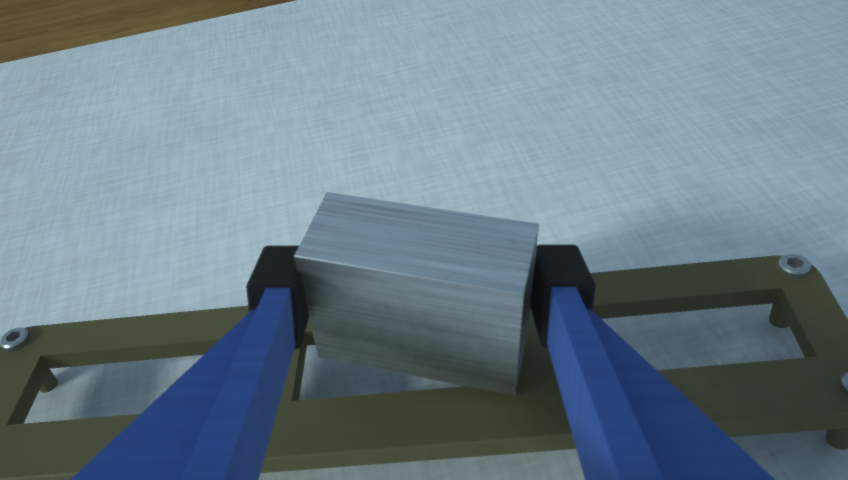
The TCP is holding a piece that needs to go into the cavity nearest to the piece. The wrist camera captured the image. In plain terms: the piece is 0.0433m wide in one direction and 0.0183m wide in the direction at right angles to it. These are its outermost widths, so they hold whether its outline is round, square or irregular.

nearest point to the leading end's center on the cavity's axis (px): (392, 345)
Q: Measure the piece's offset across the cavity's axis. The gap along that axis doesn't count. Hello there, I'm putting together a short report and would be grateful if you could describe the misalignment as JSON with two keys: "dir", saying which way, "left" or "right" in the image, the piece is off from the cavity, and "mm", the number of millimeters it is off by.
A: {"dir": "right", "mm": 7}
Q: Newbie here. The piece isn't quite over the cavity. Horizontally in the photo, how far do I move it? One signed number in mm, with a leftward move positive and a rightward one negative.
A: +7 mm
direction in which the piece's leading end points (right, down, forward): [0.04, 0.69, 0.72]
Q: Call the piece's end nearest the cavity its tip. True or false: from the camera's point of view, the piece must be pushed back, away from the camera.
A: True
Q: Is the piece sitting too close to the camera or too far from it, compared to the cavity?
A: Too close
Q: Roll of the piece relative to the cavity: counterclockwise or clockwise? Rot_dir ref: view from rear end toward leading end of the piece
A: clockwise
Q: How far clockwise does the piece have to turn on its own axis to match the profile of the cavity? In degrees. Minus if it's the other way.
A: -15.2
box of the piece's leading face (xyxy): [318, 294, 528, 396]
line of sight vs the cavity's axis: 41.2 deg
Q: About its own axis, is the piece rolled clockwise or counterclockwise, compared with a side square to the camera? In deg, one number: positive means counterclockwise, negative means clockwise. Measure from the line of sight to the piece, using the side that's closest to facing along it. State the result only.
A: -17.5
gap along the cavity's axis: 4 mm
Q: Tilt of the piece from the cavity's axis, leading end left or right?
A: left
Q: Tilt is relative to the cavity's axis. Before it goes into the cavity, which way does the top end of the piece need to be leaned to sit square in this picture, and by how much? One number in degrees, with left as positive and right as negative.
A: 4.1°
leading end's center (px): (424, 342)
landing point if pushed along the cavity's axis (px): (426, 353)
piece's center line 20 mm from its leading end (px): (420, 283)
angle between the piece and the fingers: 68.1 deg
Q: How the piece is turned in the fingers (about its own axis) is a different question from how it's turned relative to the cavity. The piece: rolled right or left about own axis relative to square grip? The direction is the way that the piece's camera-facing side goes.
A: left
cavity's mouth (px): (395, 356)
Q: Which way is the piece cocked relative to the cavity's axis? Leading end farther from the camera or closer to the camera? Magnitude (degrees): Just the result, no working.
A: 5.8 deg farther
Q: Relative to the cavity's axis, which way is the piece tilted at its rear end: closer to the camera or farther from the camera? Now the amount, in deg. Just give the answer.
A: 5.8 deg closer
